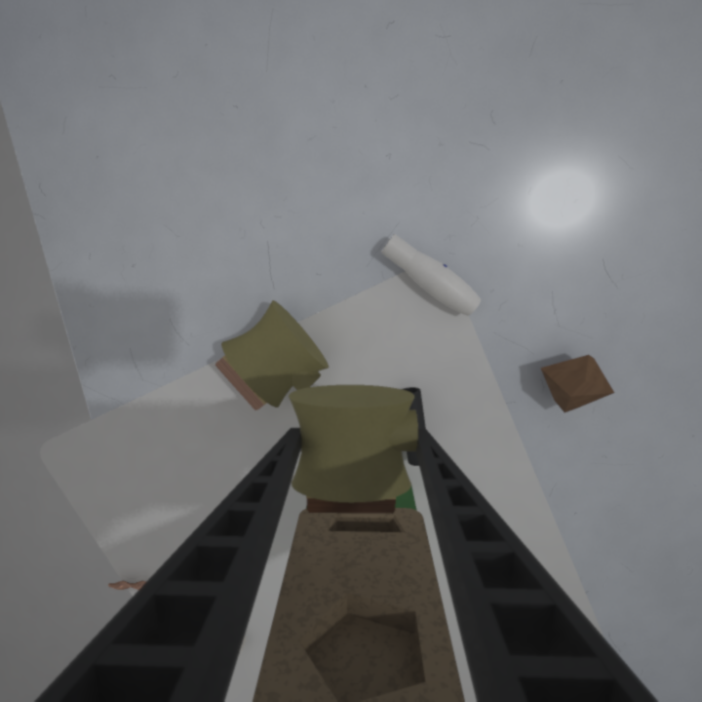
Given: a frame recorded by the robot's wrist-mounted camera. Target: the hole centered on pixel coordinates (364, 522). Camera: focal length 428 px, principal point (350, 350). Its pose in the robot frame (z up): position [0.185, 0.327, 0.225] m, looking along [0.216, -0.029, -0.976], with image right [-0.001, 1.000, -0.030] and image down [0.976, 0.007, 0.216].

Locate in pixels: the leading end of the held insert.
(351, 505)
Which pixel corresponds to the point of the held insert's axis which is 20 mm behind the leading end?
(351, 455)
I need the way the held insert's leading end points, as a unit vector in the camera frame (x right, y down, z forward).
[0.00, 0.98, 0.22]
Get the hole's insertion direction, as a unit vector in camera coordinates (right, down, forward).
[0.00, 0.98, 0.22]
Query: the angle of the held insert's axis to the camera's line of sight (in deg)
58
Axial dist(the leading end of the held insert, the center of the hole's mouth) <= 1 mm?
No
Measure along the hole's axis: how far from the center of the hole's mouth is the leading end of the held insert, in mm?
26.2 mm
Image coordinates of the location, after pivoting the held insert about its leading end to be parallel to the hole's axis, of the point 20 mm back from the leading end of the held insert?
(351, 455)
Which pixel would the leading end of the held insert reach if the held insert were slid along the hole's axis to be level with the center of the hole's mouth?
(351, 566)
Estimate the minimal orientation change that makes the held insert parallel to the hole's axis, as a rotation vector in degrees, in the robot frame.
[0, 0, 0]
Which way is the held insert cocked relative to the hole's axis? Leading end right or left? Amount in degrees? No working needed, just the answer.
0°
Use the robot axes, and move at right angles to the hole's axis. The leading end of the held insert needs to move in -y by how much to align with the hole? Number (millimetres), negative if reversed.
-5.3
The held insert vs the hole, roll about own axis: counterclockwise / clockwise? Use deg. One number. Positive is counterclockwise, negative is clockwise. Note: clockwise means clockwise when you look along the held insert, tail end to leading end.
1
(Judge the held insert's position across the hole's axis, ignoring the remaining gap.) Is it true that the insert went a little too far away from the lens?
No
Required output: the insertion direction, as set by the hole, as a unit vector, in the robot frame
[1.00, 0.00, 0.00]
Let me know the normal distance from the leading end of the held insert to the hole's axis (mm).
28.4
